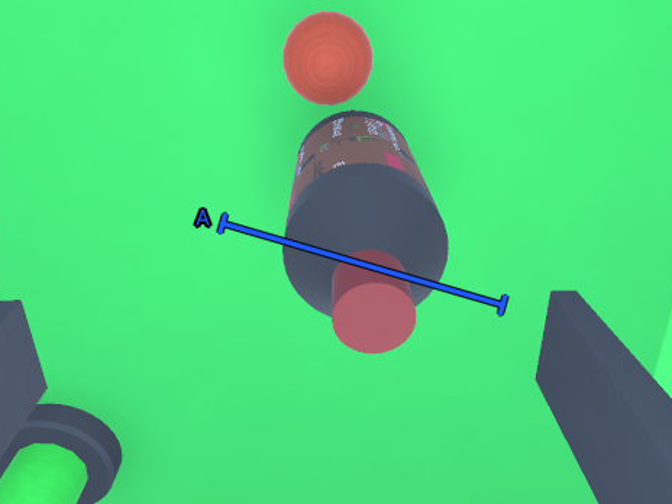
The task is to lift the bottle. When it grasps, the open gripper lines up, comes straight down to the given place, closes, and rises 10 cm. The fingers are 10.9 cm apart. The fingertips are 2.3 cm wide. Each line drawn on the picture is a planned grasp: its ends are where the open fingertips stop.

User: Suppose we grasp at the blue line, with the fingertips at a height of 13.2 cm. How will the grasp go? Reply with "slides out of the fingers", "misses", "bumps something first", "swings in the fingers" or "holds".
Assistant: holds
